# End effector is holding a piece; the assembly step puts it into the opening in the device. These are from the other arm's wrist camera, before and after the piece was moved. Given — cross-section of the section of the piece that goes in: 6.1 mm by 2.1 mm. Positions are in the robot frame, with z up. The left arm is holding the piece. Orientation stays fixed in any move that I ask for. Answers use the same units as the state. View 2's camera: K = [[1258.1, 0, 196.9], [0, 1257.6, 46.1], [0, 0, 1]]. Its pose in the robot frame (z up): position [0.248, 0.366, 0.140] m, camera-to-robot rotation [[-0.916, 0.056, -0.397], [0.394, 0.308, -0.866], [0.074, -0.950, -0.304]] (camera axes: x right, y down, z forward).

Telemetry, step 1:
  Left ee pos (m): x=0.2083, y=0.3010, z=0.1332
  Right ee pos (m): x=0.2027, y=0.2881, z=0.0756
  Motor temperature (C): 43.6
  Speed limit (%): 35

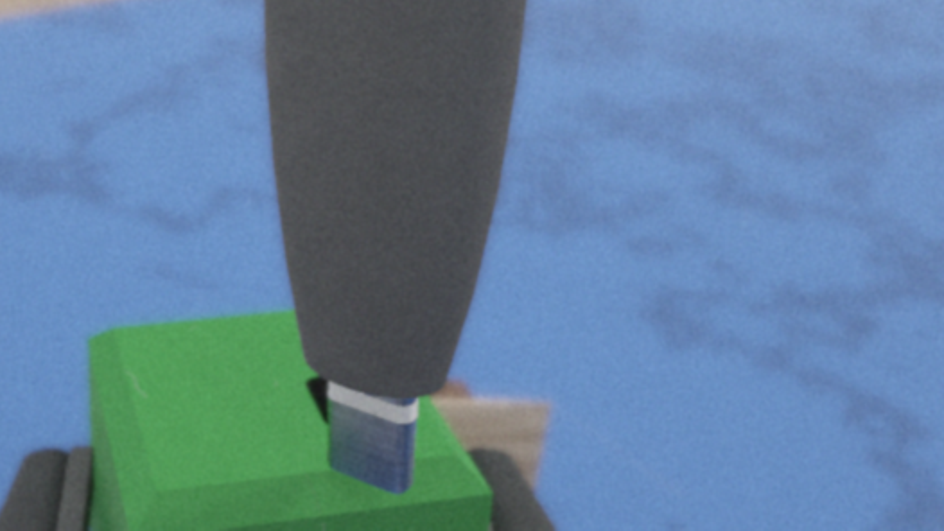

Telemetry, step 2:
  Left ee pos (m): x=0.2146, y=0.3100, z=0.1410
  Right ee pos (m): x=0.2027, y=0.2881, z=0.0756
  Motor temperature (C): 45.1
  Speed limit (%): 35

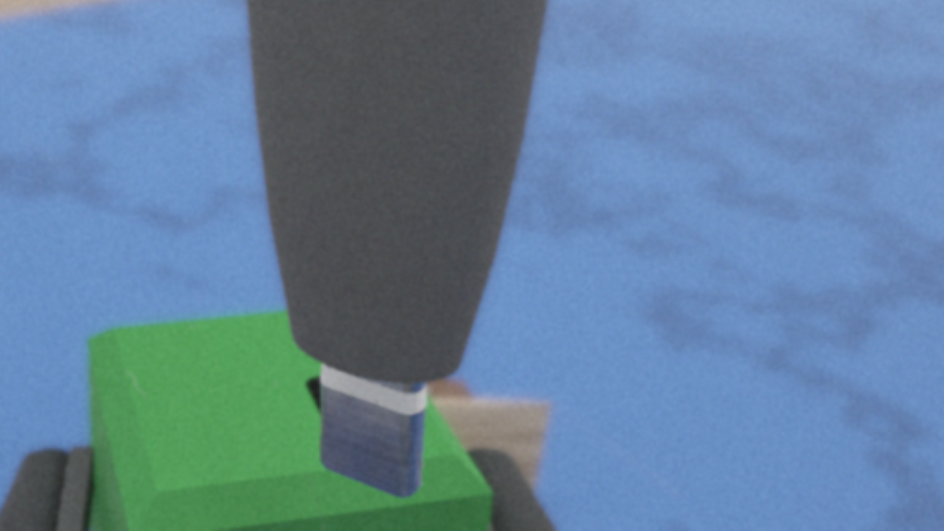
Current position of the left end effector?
x=0.2146, y=0.3100, z=0.1410

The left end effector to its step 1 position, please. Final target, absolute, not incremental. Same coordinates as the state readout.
x=0.2083, y=0.3010, z=0.1332
